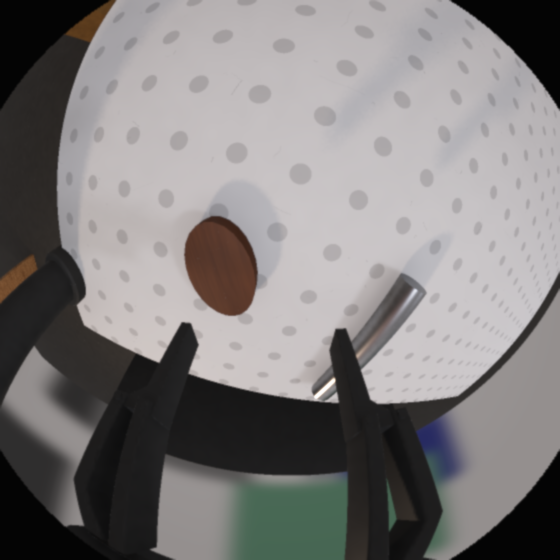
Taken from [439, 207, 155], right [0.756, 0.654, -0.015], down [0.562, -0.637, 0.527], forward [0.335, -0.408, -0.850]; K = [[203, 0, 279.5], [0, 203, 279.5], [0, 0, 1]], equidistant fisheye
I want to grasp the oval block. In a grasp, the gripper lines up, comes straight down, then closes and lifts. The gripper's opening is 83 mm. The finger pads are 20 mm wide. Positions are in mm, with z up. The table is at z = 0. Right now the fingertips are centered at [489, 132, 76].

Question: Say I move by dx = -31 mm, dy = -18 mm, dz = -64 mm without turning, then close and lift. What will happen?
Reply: It's held firmly, and lifts cleanly.
